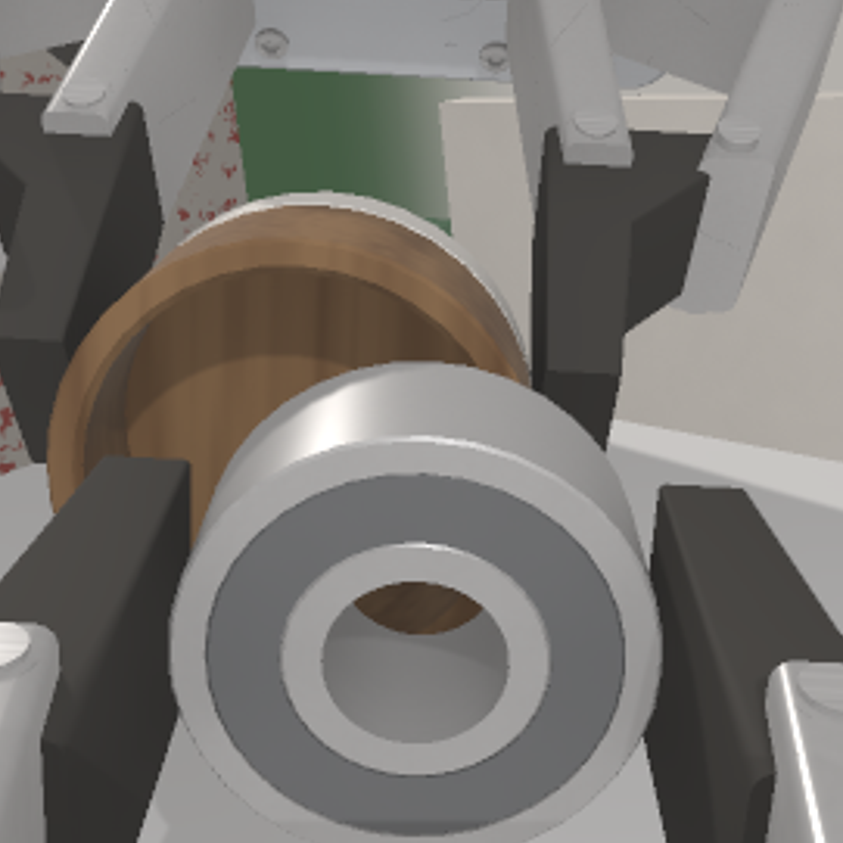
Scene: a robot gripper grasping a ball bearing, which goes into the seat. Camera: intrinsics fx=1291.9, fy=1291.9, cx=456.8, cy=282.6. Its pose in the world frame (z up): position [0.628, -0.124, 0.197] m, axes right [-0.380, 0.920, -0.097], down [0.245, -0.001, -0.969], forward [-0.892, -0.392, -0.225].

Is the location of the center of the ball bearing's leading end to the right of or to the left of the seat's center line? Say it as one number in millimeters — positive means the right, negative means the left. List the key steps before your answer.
Leading end at [420, 563], seat at [292, 481]
Gap along the axis ≈ 5.7 mm
Pushed straight in, it lands at [423, 535]
Its miss has a component of 140.0 px to the right
Scale that way ≈ 11.24 px/mm
Offset = 140.0 / 11.24 = 12.5 mm
Final answer: 12.5
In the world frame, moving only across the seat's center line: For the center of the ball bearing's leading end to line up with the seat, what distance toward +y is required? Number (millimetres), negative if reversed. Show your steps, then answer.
Move to the right ≈ -12.5 mm, along [-0.35, 0.88, -0.32]
Move away from the viewer ≈ -2.3 mm, along [0.11, -0.30, -0.95]
y: -12.5 × 0.88 + -2.3 × -0.3 = -10.3 mm
Final answer: -10.3
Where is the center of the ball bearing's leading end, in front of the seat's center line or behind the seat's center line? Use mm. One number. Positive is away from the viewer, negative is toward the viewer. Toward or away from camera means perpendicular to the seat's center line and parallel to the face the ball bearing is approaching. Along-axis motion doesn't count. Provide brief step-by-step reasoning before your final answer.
Leading end at [420, 563], seat at [292, 481]
Gap along the axis ≈ 5.7 mm
Pushed straight in, it lands at [423, 535]
Its miss has a component of 24.5 px away from the viewer
Scale that way ≈ 10.41 px/mm
Offset = 24.5 / 10.41 = 2.4 mm
Final answer: 2.4
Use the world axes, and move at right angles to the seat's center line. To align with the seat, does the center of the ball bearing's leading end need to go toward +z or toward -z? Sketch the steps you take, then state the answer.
Move to the right ≈ -12.5 mm, along [-0.35, 0.88, -0.32]
Move away from the viewer ≈ -2.3 mm, along [0.11, -0.30, -0.95]
z: -12.5 × -0.32 + -2.3 × -0.95 = 6.2 mm
Final answer: +z
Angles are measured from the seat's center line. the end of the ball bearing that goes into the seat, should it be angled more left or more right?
right
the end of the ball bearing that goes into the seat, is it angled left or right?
left
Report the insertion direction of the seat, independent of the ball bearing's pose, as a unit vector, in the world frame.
[-0.93, -0.36, 0.01]
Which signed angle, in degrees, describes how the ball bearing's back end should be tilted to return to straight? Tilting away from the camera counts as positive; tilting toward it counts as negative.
-4°
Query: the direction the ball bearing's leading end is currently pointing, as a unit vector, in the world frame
[-0.92, -0.37, 0.08]
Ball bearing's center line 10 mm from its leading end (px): [417, 629]
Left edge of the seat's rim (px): [83, 434]
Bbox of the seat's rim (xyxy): [82, 275, 504, 671]
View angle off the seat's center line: 24°
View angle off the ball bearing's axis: 30°
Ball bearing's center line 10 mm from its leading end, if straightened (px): [414, 621]
